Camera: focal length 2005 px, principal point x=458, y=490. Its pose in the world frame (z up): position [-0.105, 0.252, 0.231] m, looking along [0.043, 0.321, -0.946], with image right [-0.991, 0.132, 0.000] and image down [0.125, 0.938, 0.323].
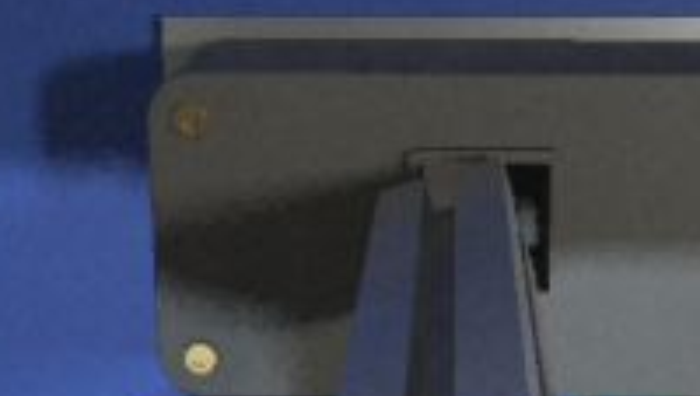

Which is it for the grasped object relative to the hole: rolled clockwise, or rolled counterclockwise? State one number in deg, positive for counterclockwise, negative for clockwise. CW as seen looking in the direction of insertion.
16
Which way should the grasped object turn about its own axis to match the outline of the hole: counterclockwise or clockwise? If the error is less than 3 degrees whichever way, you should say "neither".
Clockwise
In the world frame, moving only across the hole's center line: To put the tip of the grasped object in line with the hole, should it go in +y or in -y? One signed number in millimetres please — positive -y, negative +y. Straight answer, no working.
-1
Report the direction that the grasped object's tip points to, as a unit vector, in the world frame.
[0.00, 0.00, -1.00]
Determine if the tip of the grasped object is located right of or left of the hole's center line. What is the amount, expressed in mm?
3 mm left
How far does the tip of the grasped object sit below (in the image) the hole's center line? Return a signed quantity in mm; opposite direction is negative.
0
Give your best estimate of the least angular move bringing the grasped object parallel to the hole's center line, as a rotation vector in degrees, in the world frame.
[0, 0, 0]
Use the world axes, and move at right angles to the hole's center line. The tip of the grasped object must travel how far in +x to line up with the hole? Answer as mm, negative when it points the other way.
-3
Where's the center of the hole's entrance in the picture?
x=485, y=228
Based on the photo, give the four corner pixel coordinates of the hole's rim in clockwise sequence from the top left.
x=419, y=163, x=551, y=163, x=549, y=292, x=420, y=292
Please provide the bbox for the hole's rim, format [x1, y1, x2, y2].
[419, 163, 551, 292]
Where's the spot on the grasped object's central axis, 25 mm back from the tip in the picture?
x=457, y=280
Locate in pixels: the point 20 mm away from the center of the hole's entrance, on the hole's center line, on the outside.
x=487, y=264
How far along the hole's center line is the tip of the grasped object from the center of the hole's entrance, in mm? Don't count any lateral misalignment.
Can't tell exactly from nearly end-on: about 0 to 18 mm. A look from the side would settle it.
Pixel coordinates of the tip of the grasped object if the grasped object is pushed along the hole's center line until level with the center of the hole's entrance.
x=457, y=227
